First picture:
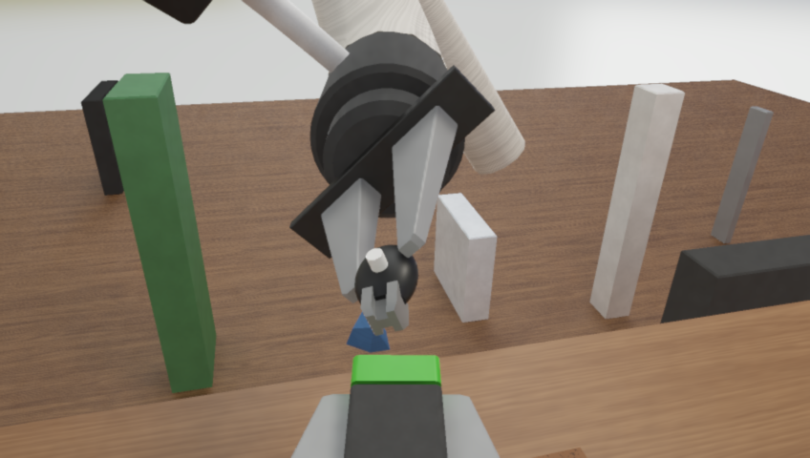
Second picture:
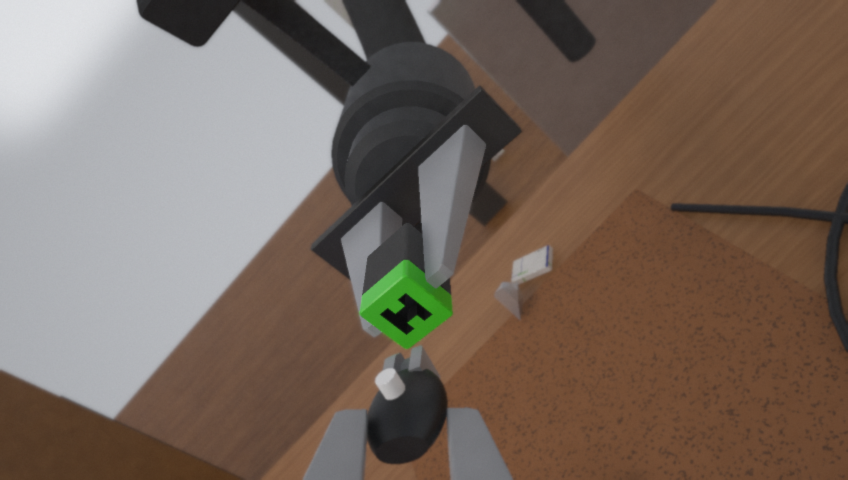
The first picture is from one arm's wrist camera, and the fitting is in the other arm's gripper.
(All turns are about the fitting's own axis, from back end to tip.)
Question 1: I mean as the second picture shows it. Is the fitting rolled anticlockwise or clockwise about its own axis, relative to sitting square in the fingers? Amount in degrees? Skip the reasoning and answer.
anticlockwise, 26.8°

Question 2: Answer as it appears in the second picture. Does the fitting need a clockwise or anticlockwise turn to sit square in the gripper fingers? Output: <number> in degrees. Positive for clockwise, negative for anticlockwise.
26.8

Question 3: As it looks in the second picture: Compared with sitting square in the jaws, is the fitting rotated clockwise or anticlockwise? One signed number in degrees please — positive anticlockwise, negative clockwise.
26.8
